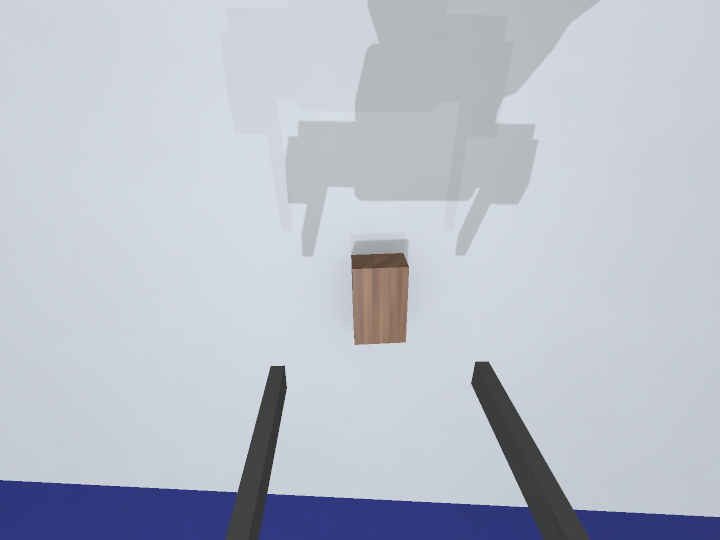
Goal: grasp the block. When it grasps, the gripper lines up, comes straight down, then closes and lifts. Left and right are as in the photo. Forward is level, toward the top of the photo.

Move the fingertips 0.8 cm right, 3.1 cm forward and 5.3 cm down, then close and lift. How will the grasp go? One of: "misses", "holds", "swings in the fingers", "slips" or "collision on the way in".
misses

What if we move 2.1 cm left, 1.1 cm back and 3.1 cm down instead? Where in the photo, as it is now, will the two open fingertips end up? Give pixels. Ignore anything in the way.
(249, 347) and (399, 344)

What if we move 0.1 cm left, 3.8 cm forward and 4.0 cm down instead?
(289, 232) and (450, 232)

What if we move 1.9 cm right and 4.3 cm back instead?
(342, 457) and (502, 451)

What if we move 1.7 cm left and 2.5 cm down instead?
(253, 334) and (412, 331)

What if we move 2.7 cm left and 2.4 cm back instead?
(220, 427) and (395, 422)

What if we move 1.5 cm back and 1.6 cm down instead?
(294, 376) and (454, 372)

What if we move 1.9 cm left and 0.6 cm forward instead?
(227, 363) and (420, 359)
